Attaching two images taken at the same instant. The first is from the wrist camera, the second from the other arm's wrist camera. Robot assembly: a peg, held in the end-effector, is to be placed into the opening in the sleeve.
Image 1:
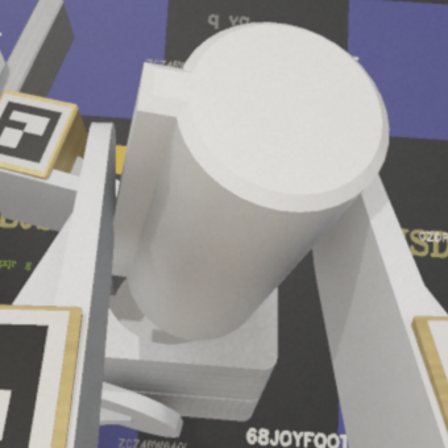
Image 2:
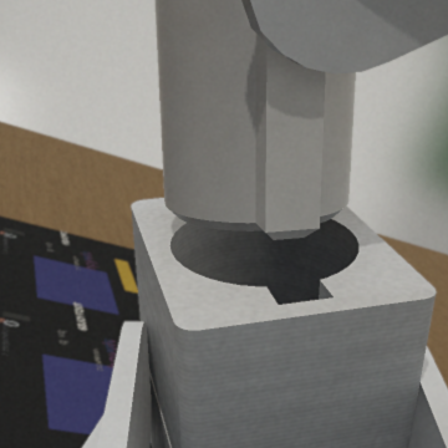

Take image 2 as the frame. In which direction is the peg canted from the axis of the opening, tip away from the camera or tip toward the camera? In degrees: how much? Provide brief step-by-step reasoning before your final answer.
If it were straight, the peg would be seen about 68° from end-on
It's seen about 76° from end-on
Its tail end leans 76 - 68 = 8° away from the camera, so its tip points toward the camera
Answer: 8° toward
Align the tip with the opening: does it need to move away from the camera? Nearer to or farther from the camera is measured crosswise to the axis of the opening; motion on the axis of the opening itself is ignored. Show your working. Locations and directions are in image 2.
Image 2: tip at (255, 209), opening at (263, 242)
Image 1: tip at (194, 272), opening at (170, 275)
Let g be the gap along the axis, d the offset away from image 2's camera, and s the offset to the right in image 2
s ≈ -1.0 mm
In image 2 it looks 3.8 mm out along the axis: 0.91 g + 0.42 d = 3.8
In image 1 it looks 3.8 mm across the axis (right is positive): 0.93 d - 0.37 s = 3.8
Solving: g = 2.5 mm, d = 3.7 mm
Answer: No
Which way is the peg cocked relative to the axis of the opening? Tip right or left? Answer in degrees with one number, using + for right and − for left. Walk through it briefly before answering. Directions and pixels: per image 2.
Tip at (255, 209)
10 mm back along its center line: (256, 123)
If it were straight, that would be at (257, 125)
The difference has a component of 1.6 px left
At about 8.9 px/mm, that's 1.6 / 8.9 = 0.2 mm
Its tail end leans asin(0.2 / 10) = 1° that way, so its tip points right
Answer: 1
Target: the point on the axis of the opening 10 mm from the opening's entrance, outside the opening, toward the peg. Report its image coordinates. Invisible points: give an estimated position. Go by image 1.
(170, 251)
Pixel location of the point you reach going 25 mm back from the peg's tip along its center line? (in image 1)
(228, 209)
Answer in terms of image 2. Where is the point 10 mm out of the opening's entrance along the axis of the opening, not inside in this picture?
(266, 158)
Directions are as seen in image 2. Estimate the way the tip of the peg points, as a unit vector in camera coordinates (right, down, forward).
[0.03, 0.92, 0.39]
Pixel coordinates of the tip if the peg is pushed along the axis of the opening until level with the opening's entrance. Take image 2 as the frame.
(255, 229)
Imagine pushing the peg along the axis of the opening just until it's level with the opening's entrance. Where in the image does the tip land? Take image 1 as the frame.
(194, 278)
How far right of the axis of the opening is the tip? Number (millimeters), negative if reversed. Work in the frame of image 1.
3.8
